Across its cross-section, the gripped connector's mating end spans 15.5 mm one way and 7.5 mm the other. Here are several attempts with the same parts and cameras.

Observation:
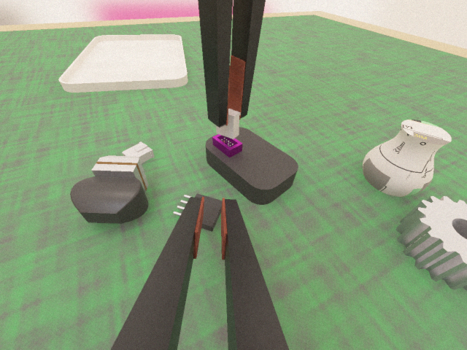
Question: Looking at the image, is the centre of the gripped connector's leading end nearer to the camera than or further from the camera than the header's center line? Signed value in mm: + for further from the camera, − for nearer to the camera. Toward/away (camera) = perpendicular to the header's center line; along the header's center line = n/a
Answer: 0.0
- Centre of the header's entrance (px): (227,140)
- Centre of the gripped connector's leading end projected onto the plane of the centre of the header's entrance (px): (227,140)

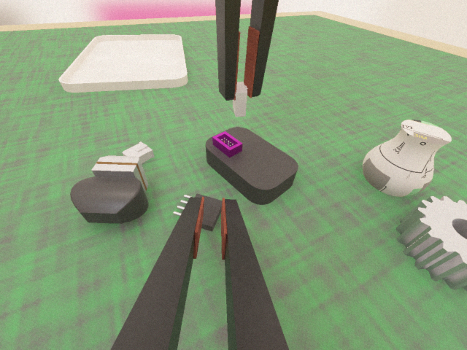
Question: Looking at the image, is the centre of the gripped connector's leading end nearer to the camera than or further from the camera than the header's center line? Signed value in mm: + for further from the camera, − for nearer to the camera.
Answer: 10.1
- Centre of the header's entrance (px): (227,140)
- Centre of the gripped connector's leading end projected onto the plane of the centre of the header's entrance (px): (237,133)
